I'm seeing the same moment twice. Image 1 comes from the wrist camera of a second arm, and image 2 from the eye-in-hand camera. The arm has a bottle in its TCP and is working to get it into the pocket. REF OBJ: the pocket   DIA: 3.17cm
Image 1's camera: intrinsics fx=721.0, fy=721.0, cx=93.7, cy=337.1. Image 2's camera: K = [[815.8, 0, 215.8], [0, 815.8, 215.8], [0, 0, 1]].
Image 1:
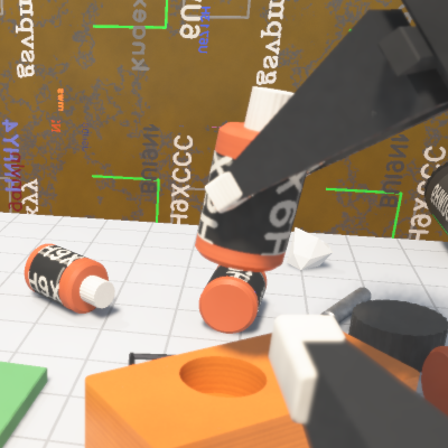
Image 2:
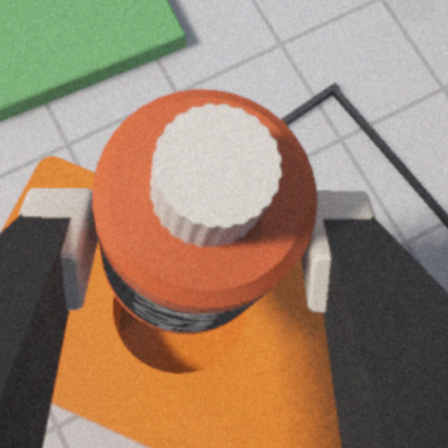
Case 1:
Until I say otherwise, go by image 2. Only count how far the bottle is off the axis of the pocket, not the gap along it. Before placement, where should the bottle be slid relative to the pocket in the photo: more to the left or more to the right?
It should be slid more to the left.

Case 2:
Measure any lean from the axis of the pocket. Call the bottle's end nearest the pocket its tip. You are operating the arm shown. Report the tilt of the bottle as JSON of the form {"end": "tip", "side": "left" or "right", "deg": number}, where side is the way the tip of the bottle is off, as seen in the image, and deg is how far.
{"end": "tip", "side": "left", "deg": 6}

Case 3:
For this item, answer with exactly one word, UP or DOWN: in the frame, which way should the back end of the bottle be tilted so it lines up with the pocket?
UP
